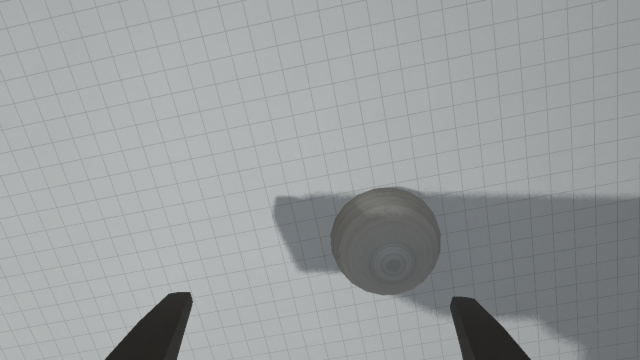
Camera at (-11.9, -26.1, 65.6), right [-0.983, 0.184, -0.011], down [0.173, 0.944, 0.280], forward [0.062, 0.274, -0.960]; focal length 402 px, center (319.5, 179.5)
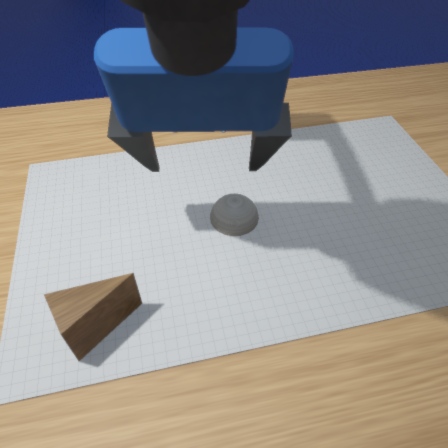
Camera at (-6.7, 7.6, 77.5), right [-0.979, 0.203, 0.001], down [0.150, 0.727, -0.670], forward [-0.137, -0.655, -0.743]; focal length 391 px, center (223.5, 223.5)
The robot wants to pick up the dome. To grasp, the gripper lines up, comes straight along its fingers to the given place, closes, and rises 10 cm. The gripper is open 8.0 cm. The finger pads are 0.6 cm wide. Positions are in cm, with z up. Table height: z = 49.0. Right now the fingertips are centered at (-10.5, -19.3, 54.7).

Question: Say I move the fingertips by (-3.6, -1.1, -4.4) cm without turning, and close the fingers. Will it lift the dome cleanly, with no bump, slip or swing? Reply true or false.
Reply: false
